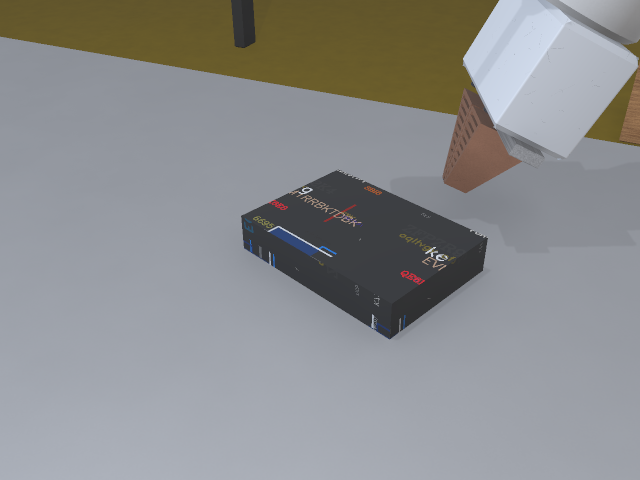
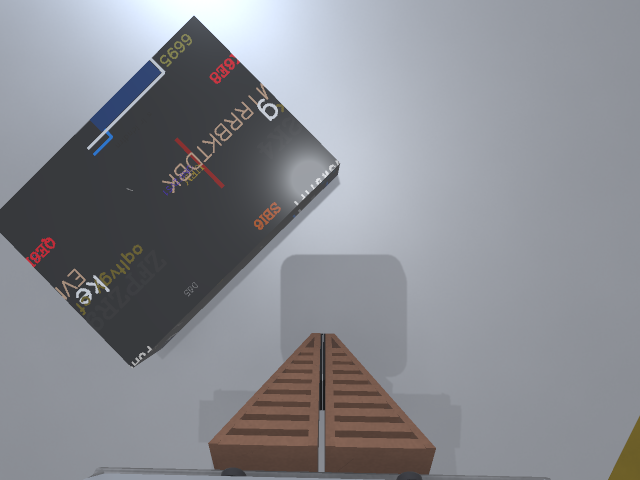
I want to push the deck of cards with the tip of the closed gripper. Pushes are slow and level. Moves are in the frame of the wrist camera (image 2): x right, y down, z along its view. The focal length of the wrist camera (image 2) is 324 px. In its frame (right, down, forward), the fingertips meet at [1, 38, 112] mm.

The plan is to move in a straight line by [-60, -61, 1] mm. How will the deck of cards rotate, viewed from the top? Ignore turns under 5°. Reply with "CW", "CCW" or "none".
none

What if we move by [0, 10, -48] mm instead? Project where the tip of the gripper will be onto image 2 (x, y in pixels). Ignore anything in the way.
[324, 479]

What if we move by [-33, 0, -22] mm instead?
[204, 374]

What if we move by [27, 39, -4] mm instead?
[402, 470]
